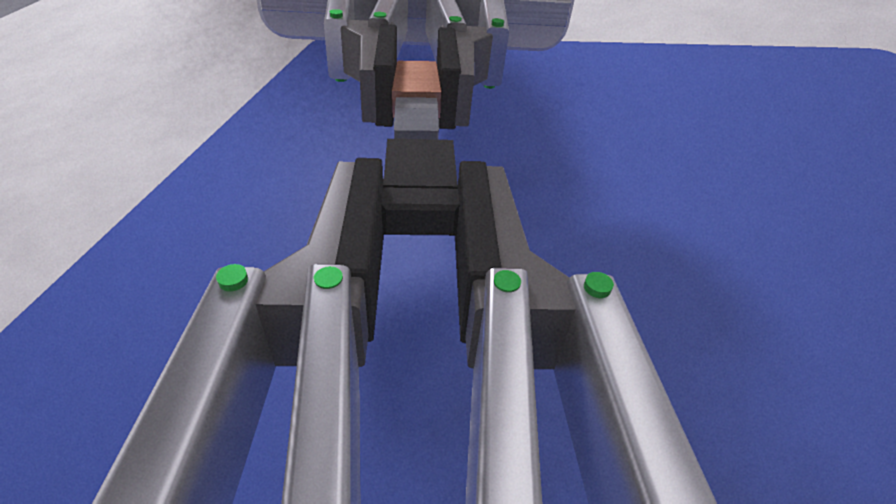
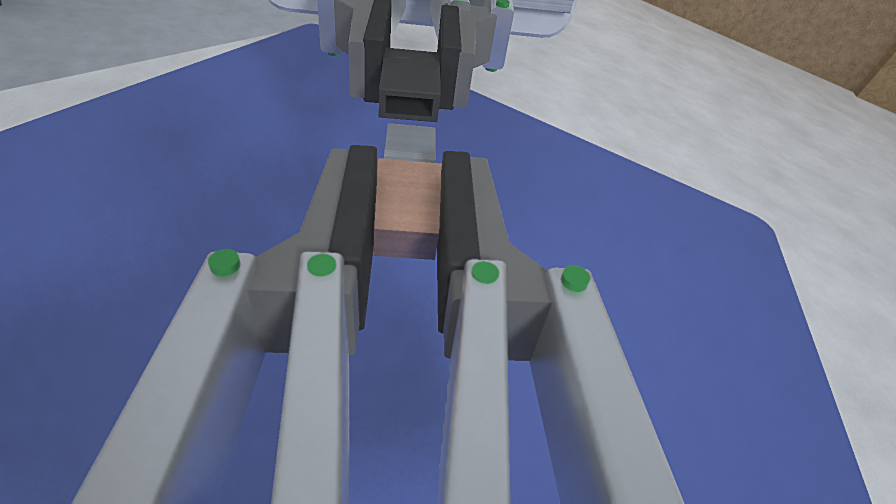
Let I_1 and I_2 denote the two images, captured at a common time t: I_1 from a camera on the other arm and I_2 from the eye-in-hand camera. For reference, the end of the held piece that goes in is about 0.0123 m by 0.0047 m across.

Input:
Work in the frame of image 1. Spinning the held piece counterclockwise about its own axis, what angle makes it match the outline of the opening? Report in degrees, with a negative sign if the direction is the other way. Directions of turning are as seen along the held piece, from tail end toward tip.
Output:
1
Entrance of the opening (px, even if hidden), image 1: (419, 153)
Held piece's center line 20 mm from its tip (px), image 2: (408, 178)
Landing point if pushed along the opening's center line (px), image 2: (412, 112)
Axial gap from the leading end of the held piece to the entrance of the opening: 11 mm
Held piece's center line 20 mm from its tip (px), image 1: (416, 103)
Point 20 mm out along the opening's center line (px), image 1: (419, 115)
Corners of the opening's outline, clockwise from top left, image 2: (385, 95), (433, 99), (431, 116), (385, 112)
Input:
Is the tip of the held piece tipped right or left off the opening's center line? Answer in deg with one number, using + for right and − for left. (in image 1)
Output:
0
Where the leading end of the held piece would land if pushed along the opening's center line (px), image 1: (416, 159)
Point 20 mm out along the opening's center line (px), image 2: (406, 146)
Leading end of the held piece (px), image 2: (411, 132)
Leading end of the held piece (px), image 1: (416, 137)
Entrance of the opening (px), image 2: (409, 106)
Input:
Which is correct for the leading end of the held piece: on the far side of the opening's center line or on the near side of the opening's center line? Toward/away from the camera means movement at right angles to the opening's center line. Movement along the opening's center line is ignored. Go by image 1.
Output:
Far side
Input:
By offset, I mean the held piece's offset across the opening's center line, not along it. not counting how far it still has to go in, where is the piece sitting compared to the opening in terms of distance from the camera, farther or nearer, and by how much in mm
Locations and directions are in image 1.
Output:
farther, 2 mm
